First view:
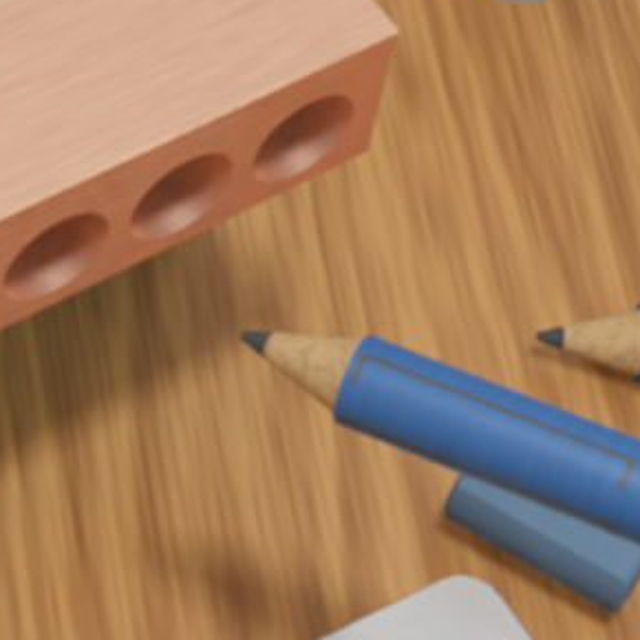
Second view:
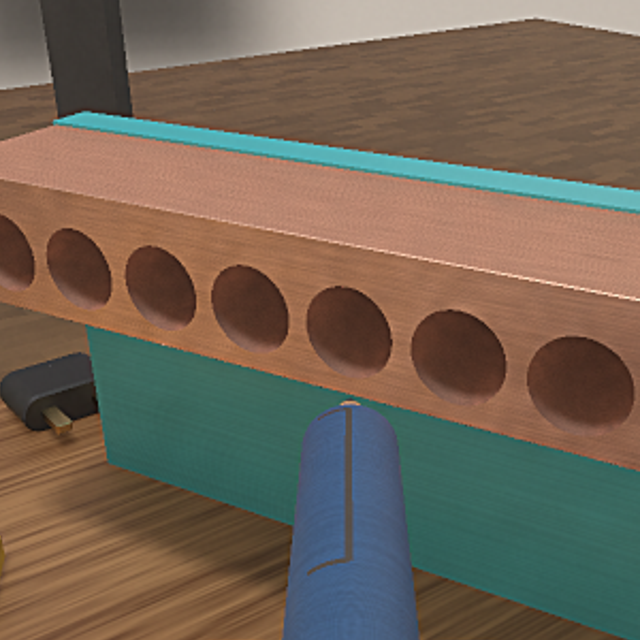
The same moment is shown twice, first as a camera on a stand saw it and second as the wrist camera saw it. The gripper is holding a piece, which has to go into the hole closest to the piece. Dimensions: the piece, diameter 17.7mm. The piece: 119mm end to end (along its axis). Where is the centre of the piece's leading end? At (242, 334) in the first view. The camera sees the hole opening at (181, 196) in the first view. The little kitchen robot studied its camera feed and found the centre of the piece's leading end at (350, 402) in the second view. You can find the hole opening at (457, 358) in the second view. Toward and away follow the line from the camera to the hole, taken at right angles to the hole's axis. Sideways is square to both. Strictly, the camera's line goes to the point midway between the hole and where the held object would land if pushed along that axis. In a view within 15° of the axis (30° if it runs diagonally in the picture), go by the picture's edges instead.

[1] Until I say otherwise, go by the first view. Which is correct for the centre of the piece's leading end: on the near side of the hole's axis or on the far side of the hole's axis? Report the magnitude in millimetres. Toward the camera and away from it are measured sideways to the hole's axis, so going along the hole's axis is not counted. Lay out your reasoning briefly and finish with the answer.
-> The first view: leading end at (242, 334), hole at (181, 196)
The second view: leading end at (350, 402), hole at (457, 358)
Let g be the gap along the axis, d the offset away from the first view's camera, and s the offset to the right in the first view
s ≈ -7.0 mm
In the first view it looks 27.1 mm out along the axis: 0.9 g + 0.44 d = 27.1
In the second view it looks -8.9 mm across the axis (down is positive): 0.9 d + 0.44 s = -8.9
Solving: g = 33.3 mm, d = -6.5 mm
Final answer: near side, 6.5 mm
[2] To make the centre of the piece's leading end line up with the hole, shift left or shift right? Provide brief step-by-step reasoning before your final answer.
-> Leading end at (242, 334), hole at (181, 196)
Gap along the axis ≈ 33.4 mm
Pushed straight in, it lands at (143, 207)
Its miss has a component of 36.2 px left
Scale that way ≈ 5.2 px/mm
Offset = 36.2 / 5.2 = 7.0 mm
Final answer: right
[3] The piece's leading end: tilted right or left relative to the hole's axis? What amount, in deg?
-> left, 30 degrees
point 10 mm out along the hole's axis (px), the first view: (210, 234)
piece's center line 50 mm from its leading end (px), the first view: (492, 434)
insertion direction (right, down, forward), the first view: [-0.51, -0.69, 0.52]
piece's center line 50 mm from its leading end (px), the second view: (350, 522)
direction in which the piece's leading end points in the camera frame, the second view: [-0.01, -0.39, 0.92]
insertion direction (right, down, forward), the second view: [0.49, -0.44, 0.76]
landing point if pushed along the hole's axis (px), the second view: (421, 339)
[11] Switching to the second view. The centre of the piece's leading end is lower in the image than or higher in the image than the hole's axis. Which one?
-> higher
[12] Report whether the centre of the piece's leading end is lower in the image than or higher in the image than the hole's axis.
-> higher
